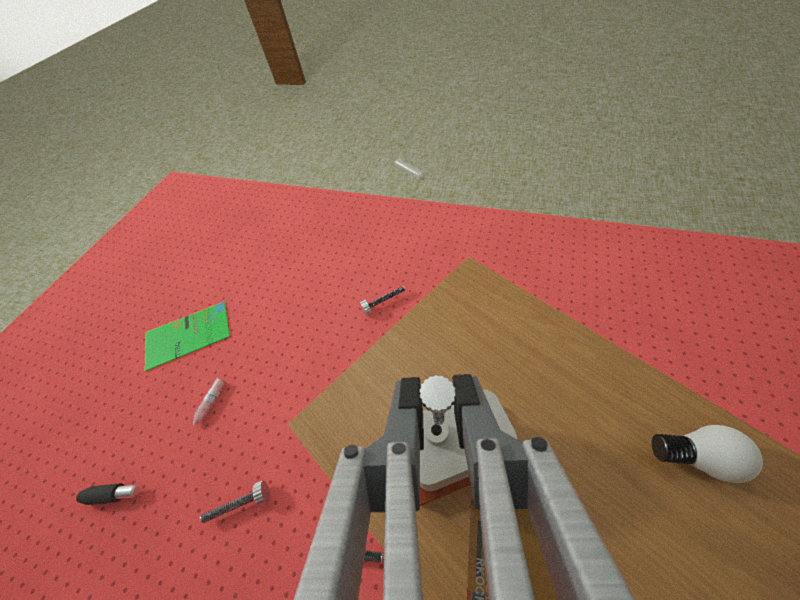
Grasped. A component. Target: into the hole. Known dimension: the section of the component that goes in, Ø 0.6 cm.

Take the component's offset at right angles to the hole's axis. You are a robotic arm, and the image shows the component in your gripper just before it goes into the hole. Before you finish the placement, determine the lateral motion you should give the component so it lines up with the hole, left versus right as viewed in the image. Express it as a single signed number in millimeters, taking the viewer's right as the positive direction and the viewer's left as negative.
-2 mm
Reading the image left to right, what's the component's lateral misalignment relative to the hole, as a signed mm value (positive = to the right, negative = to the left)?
+2 mm
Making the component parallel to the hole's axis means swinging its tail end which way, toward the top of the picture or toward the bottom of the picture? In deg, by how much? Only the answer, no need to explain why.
up, 1.0 deg
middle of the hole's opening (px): [436, 429]
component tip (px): [438, 419]
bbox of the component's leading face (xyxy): [433, 413, 444, 425]
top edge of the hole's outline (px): [436, 423]
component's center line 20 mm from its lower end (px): [438, 408]
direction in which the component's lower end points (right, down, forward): [0.11, 0.55, 0.83]
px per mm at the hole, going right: 1.8
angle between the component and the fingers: 49.9 deg
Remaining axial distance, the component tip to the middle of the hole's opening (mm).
Hard to tell when looking along the axis: roughly 11 to 33 mm. A side view would help.
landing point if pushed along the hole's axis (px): [439, 429]
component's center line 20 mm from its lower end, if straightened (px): [438, 407]
